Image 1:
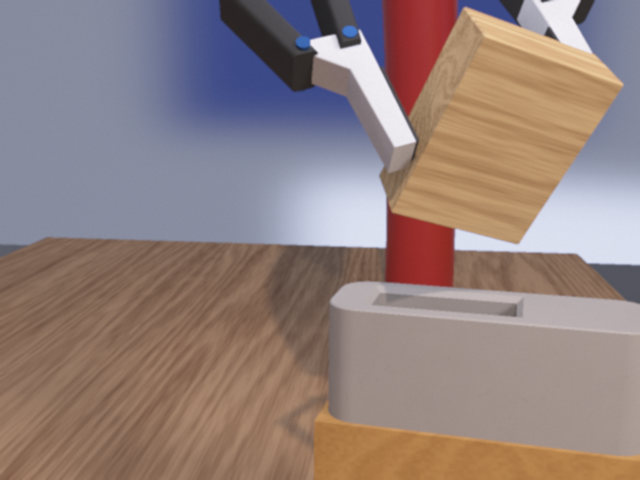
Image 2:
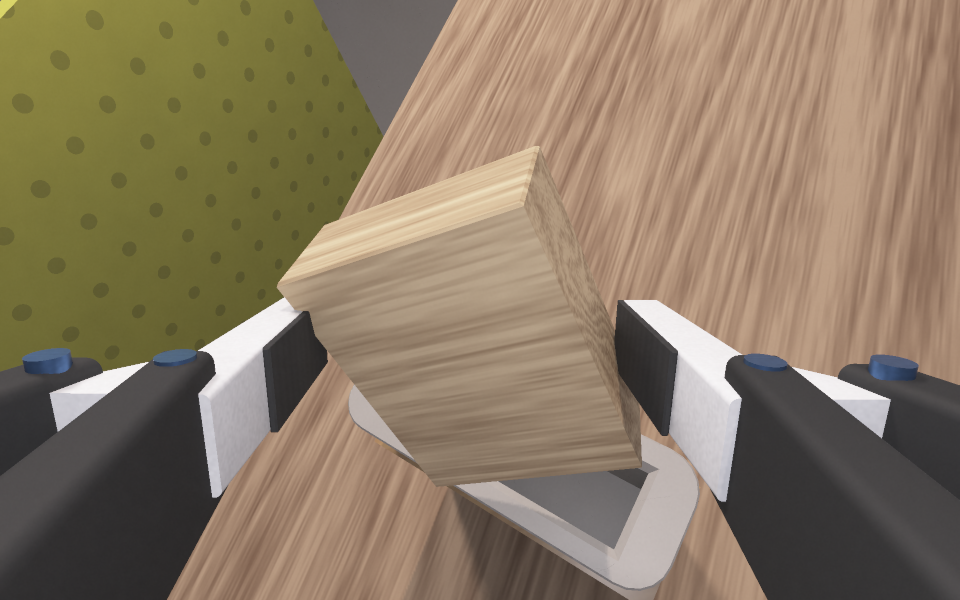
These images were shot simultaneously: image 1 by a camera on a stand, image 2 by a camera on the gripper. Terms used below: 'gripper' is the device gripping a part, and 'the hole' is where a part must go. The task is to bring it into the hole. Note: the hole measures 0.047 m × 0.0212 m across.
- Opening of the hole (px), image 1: (444, 300)
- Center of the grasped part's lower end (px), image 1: (448, 211)
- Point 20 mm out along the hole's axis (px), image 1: (446, 241)
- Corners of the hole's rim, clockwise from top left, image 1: (380, 287), (517, 297), (516, 315), (368, 303)
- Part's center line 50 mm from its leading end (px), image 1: (526, 76)
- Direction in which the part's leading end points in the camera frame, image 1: [-0.37, 0.77, 0.53]
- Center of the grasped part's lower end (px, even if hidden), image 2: (536, 440)
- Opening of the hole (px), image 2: (549, 464)
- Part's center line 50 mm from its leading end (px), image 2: (431, 263)
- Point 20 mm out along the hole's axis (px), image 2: (541, 449)
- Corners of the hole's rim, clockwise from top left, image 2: (494, 392), (648, 472), (614, 549), (458, 457)
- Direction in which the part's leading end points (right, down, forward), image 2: [0.43, 0.75, 0.50]
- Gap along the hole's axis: 3.0 cm
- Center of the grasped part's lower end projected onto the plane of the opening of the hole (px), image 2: (549, 463)
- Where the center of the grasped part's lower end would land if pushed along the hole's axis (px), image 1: (444, 300)
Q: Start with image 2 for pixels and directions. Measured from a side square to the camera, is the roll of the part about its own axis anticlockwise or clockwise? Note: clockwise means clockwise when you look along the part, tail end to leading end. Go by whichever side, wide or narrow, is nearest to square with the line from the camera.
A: Clockwise
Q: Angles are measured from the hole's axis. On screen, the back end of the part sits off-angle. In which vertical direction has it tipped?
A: Up
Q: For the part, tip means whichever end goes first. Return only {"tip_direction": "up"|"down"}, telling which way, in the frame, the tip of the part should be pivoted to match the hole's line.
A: {"tip_direction": "up"}
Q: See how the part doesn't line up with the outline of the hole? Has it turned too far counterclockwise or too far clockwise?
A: counterclockwise
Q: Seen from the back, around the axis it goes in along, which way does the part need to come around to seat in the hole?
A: Clockwise
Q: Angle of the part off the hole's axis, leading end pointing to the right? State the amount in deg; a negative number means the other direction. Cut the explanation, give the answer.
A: +14
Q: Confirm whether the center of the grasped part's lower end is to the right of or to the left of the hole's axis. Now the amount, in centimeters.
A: 0.0 cm
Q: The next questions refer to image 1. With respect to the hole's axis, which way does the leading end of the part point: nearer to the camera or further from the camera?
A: Further
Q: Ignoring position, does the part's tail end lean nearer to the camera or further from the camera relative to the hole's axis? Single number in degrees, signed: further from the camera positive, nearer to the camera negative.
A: -19
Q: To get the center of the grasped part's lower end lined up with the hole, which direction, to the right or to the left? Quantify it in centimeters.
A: 0.0 cm
